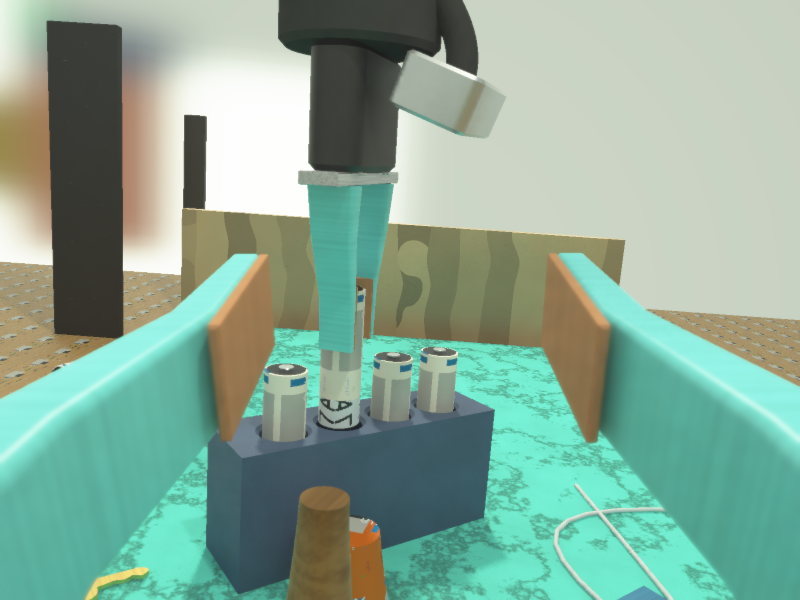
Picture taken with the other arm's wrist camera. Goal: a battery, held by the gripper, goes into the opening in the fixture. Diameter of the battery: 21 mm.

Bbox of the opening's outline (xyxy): [316, 412, 362, 429]
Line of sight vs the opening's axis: 69°
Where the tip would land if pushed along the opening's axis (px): (338, 421)
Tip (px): (338, 420)
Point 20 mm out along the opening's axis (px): (341, 383)
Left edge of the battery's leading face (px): (318, 420)

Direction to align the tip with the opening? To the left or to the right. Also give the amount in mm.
0.4 mm right
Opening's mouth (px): (339, 420)
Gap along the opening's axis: 0.5 mm

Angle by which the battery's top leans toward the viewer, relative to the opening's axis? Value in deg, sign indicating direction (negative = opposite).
2
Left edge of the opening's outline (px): (316, 419)
